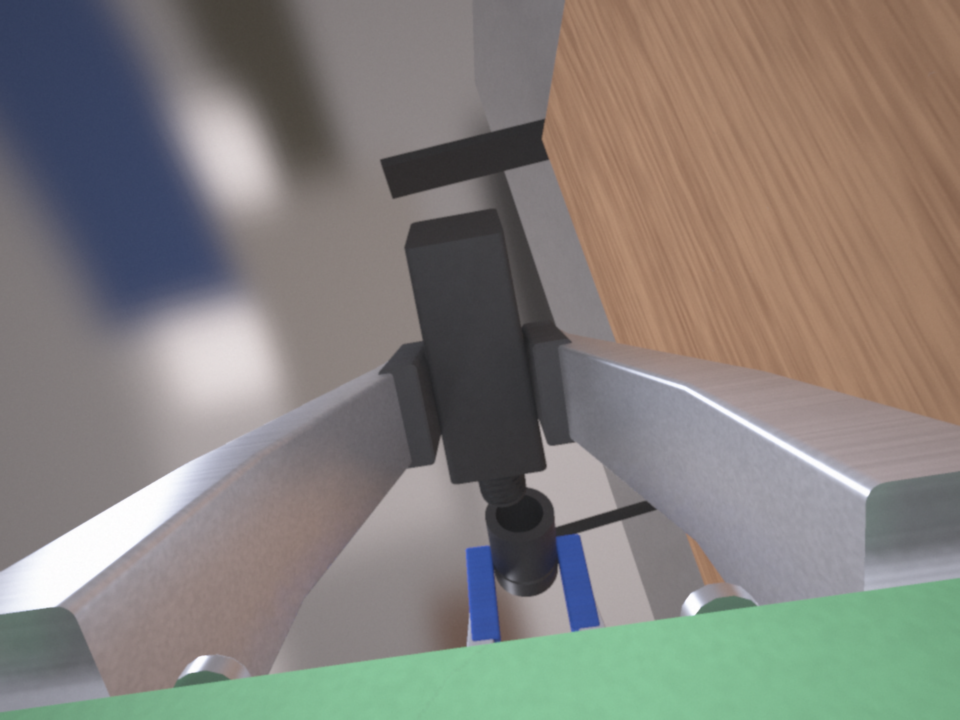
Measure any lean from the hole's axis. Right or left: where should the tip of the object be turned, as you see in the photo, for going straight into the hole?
left

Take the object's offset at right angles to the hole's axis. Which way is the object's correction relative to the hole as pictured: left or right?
Right
